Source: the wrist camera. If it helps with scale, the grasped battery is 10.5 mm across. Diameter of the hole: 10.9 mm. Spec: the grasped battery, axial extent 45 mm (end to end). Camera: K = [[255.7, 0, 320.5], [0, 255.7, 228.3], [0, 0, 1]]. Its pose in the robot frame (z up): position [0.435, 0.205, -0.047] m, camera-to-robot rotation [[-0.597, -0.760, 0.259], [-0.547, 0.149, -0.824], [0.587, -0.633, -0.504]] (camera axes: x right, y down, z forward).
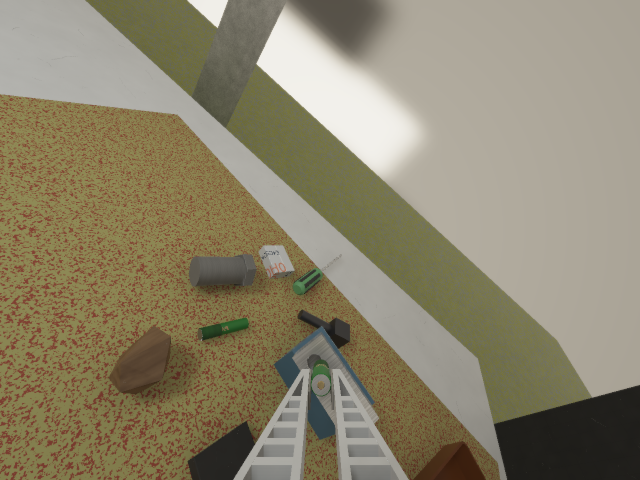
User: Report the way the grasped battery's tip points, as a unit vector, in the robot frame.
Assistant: [0.00, -0.73, -0.68]

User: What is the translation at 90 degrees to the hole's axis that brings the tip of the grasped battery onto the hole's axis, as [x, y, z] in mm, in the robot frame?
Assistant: [2.8, 2.7, -2.9]

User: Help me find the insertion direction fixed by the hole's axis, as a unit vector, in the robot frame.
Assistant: [0.00, -0.73, -0.68]

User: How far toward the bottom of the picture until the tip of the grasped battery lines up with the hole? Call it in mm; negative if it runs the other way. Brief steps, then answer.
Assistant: Tip at (321, 368), hole at (314, 362)
Gap along the axis ≈ 21.5 mm
Pushed straight in, it lands at (321, 362)
Its miss has a component of 0.2 px toward the top of the picture
Scale that way ≈ 1.49 px/mm
Offset = 0.2 / 1.49 = 0.1 mm
Answer: 0.1

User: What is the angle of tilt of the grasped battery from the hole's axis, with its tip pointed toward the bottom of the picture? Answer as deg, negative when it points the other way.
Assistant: 0

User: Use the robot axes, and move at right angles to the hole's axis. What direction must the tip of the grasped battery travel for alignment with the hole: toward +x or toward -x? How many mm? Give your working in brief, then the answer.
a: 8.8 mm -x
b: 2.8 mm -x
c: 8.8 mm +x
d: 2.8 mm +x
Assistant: Move to the right ≈ -4.8 mm, along [-0.60, -0.55, 0.59]
Move toward the bottom of the picture ≈ 0.1 mm, along [-0.80, 0.41, -0.44]
x: -4.8 × -0.6 + 0.1 × -0.8 = 2.8 mm
Answer: d

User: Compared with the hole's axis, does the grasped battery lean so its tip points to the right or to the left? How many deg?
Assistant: 0 degrees

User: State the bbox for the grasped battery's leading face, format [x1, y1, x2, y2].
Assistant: [313, 359, 328, 376]

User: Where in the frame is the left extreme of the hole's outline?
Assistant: (307, 362)

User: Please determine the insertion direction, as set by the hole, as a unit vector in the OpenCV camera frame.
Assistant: [0.00, 0.32, 0.95]

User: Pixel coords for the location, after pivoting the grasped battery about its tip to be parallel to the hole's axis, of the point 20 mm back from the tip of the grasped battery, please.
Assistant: (321, 374)
